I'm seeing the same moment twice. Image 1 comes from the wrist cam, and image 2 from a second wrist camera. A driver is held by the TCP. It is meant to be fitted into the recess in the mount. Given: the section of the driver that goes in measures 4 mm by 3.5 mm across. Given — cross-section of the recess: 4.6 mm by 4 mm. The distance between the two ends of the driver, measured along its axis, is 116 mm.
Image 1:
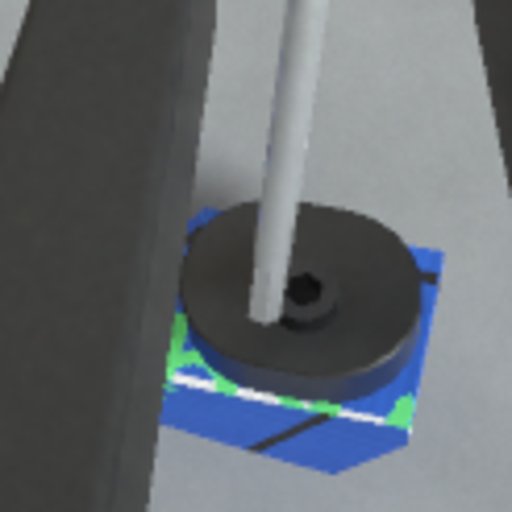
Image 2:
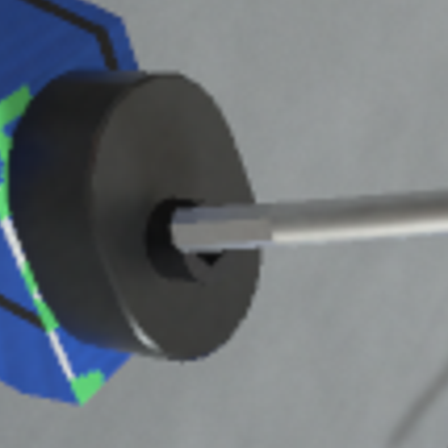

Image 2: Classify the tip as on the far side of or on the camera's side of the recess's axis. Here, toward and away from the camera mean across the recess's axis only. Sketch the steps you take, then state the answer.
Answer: Image 2: tip at (177, 231), recess at (209, 242)
Image 1: tip at (263, 312), recess at (303, 289)
Let g be the gap along the axis, d the offset away from image 2's camera, and s the offset downward in image 2
s ≈ -0.8 mm
In image 2 it looks -3.0 mm out along the axis: 0.76 g + 0.66 d = -3.0
In image 1 it looks -4.7 mm across the axis (right is positive): 0.77 d + 0.64 s = -4.7
Solving: g = 0.8 mm, d = -5.4 mm
Final answer: Camera's side
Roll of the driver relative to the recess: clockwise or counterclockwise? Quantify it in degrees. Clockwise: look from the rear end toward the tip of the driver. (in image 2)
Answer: Can't tell exactly from this view: somewhere between 9° clockwise and 20° counterclockwise. I'd look again from closer, or from another side.
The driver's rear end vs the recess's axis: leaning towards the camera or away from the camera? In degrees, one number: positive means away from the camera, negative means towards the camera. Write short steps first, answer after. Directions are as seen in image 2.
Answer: If it were straight, the driver would be seen about 48° from end-on
It's seen about 66° from end-on
Its rear end leans 66 - 48 = 18° away from the camera, so its tip points towards the camera
Final answer: +18
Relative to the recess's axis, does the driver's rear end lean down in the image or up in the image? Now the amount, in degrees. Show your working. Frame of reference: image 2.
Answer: Tip at (177, 231)
20 mm back along its center line: (381, 216)
If it were straight, that would be at (350, 247)
The difference has a component of 33.7 px up in the image
At about 11.41 px/mm, that's 33.7 / 11.41 = 3.0 mm
Its rear end leans asin(3.0 / 20) = 9° that way, so its tip points down in the image
Final answer: 9° up
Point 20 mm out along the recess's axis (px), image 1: (299, 227)
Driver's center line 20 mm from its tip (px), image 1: (279, 202)
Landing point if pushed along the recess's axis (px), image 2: (172, 230)
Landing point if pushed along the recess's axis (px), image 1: (264, 314)
